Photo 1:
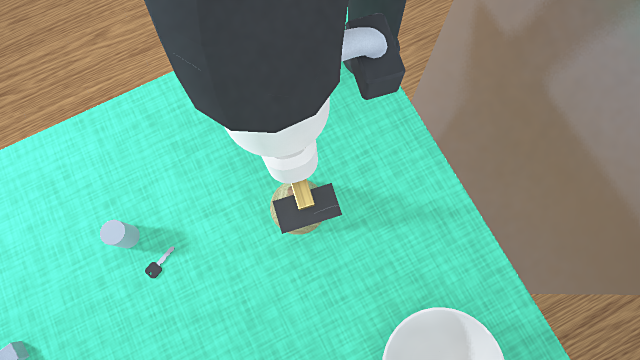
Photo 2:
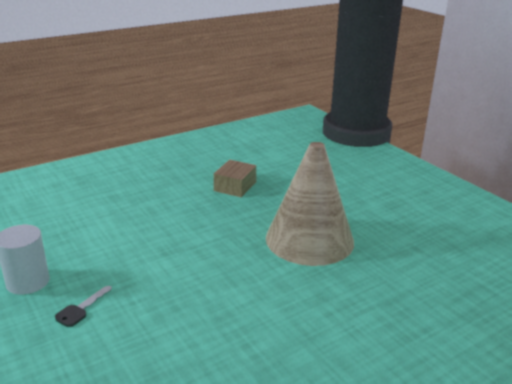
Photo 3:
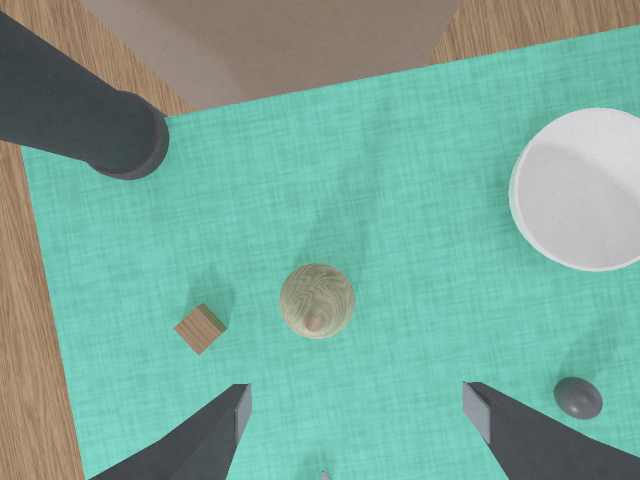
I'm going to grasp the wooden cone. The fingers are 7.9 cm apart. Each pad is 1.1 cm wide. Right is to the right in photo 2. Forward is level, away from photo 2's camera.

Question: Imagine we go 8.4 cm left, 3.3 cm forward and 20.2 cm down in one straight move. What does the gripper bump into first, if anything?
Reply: Nothing
